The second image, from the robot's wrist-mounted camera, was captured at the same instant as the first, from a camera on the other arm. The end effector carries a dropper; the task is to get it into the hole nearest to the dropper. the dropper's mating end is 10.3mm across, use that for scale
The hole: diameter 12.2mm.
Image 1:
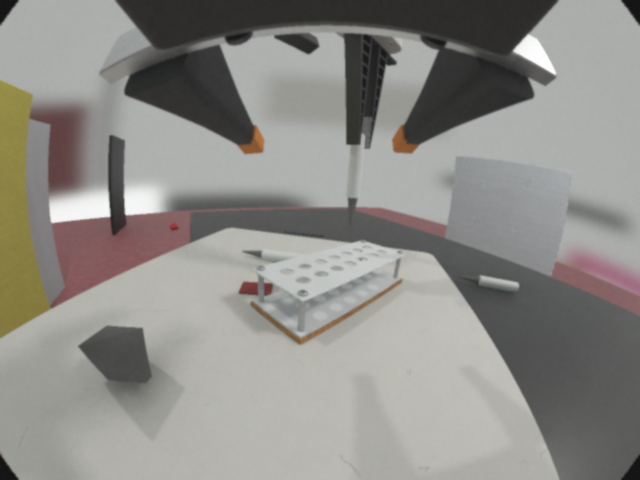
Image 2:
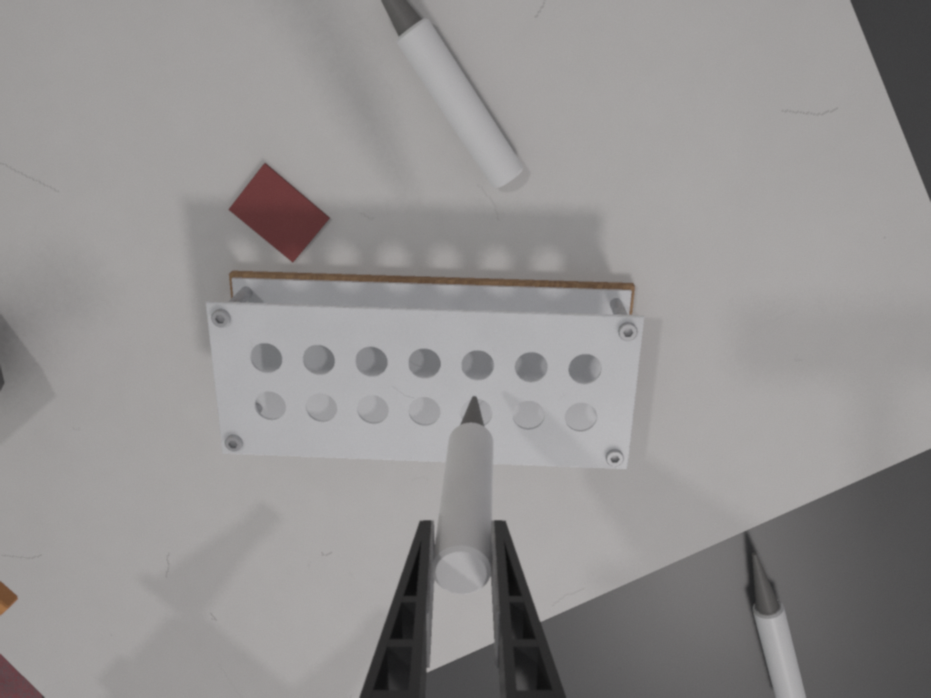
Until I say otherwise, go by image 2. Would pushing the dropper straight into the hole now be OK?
Yes. It's lined up and straight, so push it straight in.
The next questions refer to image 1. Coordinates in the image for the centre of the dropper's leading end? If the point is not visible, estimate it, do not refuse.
(349, 227)
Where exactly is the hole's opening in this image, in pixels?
(346, 253)
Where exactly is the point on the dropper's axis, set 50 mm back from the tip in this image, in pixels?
(354, 177)
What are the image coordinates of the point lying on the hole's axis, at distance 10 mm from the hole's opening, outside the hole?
(347, 244)
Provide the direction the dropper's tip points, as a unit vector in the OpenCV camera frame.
[-0.07, 0.96, 0.27]
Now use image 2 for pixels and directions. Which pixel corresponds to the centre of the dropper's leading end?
(474, 398)
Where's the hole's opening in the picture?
(477, 365)
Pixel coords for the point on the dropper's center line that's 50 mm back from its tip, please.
(468, 474)
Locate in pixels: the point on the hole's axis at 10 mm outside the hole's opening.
(476, 376)
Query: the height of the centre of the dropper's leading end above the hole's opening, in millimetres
27.8 mm
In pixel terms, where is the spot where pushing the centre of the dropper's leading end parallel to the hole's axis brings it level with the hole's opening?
(476, 366)
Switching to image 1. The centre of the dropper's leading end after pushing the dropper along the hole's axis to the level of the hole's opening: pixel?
(346, 253)
